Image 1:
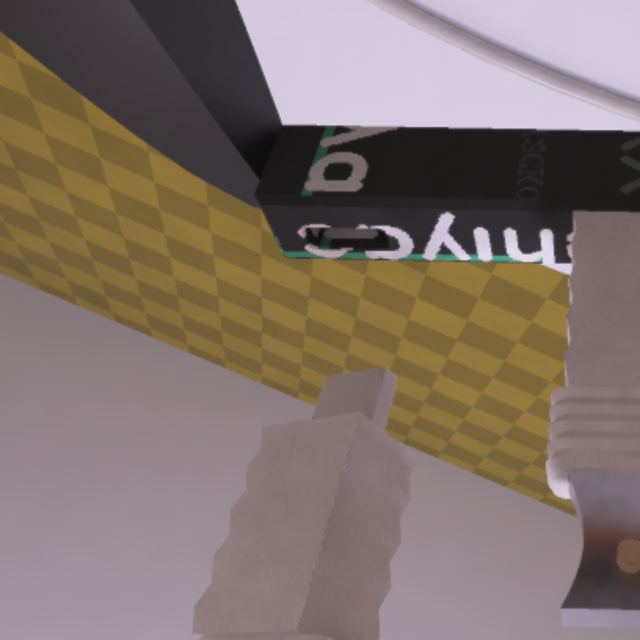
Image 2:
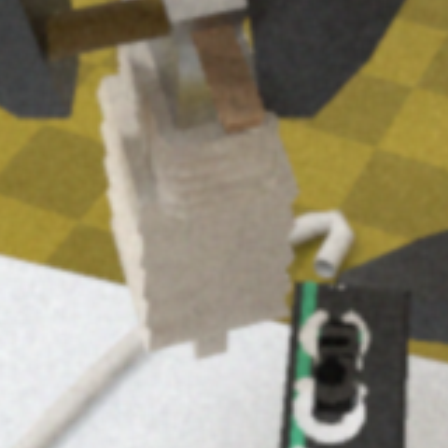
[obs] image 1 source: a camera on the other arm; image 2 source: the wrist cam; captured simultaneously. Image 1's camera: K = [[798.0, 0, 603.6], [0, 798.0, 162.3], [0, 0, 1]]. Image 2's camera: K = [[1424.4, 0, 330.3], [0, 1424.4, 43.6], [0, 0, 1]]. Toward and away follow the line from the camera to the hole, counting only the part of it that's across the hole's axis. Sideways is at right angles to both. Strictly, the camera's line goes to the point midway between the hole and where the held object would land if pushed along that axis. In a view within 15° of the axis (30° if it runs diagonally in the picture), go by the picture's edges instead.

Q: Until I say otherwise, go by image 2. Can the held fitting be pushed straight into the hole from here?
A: No. Tilt the held fitting's tail end 2° toward the viewer, pivoting on its leading end. Turn it 22° clockwise, as seen from its tail end. Move the held fitting 1.76 cm to the right and 0.08 cm away from the viewer. Then guide it straight in.
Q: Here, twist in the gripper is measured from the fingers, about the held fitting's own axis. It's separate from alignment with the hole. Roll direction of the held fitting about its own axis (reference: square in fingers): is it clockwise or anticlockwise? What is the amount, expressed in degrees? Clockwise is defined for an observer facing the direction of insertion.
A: anticlockwise, 19°
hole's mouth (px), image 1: [347, 239]
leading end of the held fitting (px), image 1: [362, 377]
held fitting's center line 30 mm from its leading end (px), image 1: [303, 573]
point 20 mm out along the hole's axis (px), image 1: [314, 349]
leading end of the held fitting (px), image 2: [199, 315]
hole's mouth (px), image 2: [337, 365]
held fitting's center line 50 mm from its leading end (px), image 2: [194, 55]
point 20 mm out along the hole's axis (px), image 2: [345, 293]
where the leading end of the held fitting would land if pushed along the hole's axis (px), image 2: [203, 369]
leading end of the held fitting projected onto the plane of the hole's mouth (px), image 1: [381, 299]
